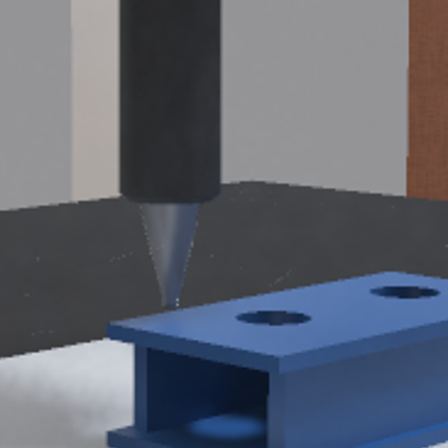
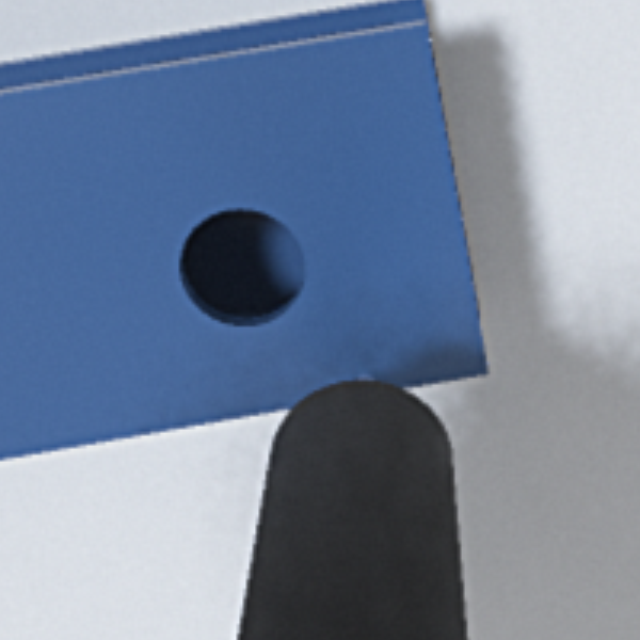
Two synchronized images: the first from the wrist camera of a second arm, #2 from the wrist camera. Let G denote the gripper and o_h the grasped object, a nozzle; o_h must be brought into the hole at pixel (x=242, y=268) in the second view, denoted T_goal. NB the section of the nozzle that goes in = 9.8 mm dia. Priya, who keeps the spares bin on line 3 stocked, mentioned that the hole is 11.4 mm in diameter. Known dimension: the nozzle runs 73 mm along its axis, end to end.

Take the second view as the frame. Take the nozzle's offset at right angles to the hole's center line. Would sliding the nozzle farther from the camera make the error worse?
Yes
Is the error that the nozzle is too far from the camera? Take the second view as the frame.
Yes
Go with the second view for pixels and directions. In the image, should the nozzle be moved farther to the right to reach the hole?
No
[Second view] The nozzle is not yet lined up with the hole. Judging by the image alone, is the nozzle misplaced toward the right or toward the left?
Toward the right
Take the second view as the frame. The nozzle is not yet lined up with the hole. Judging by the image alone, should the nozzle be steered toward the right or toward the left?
Toward the left
